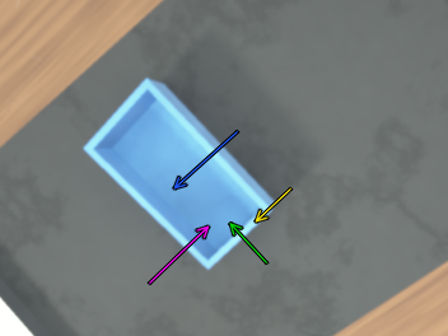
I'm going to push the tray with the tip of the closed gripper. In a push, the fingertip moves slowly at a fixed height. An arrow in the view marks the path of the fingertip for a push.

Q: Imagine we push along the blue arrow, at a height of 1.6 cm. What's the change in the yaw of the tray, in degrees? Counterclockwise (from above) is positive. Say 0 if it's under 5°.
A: 0
